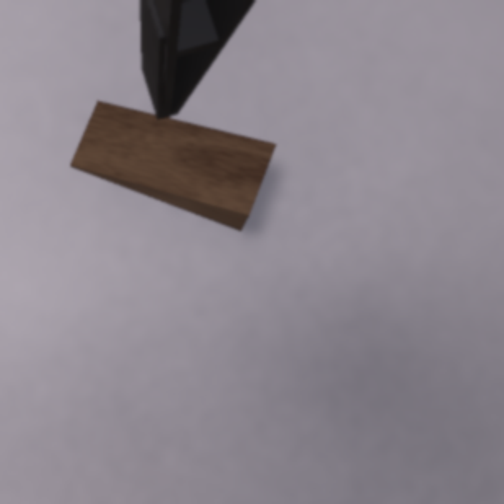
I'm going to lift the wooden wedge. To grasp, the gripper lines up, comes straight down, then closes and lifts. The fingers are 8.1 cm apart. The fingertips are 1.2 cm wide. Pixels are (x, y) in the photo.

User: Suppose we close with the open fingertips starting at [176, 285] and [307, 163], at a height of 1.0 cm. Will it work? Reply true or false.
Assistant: false
